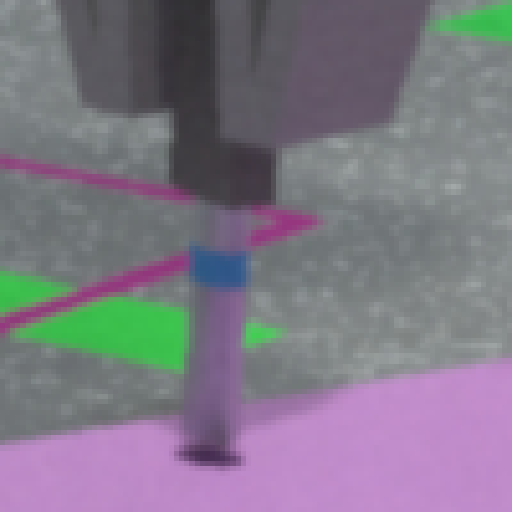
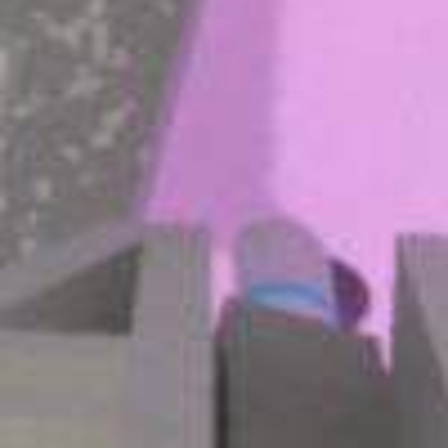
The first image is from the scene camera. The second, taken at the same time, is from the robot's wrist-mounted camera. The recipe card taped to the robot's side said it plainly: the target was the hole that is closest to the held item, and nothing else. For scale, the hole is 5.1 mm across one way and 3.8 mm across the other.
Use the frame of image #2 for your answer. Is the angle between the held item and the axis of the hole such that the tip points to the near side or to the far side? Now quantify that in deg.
0°
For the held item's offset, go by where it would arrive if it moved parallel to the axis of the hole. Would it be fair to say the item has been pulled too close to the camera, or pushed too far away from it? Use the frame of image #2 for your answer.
pulled
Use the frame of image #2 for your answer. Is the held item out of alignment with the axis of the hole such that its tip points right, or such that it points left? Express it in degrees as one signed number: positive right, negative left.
-1
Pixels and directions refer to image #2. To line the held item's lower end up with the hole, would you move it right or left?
right
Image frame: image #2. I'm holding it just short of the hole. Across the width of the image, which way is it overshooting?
To the left.
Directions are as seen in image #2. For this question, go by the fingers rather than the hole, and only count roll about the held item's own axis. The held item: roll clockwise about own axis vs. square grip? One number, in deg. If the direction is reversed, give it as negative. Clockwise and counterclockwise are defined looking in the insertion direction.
14
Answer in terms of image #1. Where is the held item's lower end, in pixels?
(210, 434)
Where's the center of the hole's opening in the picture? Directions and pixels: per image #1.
(209, 455)
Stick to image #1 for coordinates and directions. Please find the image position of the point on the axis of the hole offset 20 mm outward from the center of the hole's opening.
(221, 141)
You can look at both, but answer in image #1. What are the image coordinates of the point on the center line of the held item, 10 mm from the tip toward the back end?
(217, 281)
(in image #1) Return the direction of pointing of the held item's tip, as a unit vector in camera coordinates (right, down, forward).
[-0.05, 0.92, 0.38]
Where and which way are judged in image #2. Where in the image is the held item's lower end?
(281, 254)
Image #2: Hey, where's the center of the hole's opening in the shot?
(314, 295)
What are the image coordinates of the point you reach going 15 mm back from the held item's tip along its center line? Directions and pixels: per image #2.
(290, 351)
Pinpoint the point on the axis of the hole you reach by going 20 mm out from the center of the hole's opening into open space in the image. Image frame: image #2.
(327, 434)
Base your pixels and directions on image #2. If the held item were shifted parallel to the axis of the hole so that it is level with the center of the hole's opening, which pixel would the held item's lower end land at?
(280, 250)
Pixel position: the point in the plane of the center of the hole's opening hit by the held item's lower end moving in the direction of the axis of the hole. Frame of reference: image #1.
(210, 443)
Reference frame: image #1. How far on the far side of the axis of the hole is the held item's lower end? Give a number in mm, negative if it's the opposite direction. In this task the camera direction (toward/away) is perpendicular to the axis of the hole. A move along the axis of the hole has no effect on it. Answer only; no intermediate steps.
3
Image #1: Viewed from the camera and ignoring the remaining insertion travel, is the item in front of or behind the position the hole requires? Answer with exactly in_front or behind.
behind
